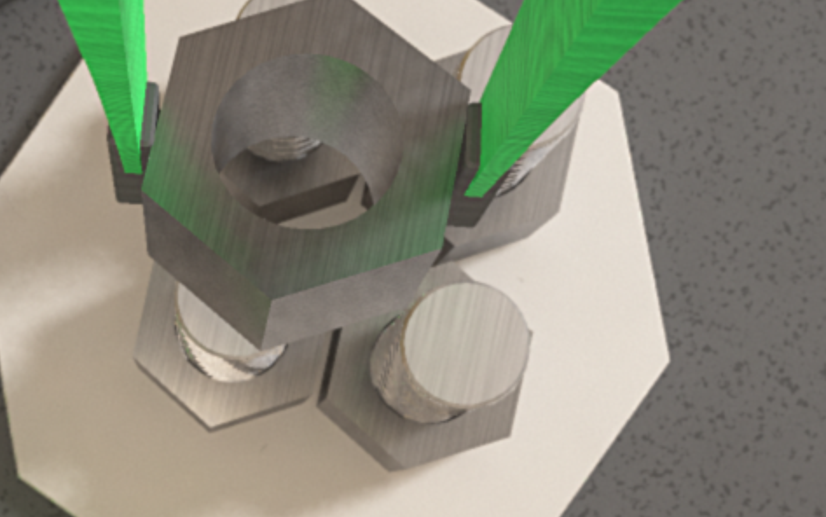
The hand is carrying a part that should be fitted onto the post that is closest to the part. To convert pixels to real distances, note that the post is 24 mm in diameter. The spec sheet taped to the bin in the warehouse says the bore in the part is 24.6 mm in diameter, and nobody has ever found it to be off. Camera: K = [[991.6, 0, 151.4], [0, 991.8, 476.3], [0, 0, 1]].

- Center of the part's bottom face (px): (290,212)
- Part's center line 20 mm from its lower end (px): (306,141)
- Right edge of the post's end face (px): (298,295)
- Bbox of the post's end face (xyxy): [178, 236, 298, 355]
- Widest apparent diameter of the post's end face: 120 px
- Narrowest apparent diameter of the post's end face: 118 px
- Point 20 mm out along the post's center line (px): (242,270)
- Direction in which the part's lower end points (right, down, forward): [0.04, 0.19, 0.98]
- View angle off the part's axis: 27°
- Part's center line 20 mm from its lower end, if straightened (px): (304,167)
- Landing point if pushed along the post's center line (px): (274,264)
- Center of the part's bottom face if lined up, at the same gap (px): (245,251)

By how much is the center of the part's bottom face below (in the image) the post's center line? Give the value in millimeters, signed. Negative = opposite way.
-6

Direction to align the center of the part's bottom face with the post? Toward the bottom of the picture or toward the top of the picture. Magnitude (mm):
Down, 6 mm

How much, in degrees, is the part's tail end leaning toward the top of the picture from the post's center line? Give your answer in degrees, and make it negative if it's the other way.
+10

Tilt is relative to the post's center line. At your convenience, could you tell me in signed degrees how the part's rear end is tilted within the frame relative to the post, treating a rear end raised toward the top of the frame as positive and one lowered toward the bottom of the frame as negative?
+10°

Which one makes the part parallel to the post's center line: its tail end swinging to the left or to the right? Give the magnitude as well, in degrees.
Left, 1°
